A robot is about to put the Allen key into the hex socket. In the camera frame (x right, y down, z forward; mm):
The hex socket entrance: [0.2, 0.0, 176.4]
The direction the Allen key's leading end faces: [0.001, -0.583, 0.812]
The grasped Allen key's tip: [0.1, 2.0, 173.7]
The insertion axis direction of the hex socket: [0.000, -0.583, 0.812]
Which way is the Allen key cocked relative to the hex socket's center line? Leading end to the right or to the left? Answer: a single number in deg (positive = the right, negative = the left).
0

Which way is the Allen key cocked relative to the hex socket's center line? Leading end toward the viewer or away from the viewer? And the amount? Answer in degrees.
0 deg

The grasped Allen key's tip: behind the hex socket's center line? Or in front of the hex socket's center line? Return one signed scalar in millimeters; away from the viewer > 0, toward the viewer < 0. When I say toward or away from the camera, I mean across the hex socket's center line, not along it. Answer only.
0.0
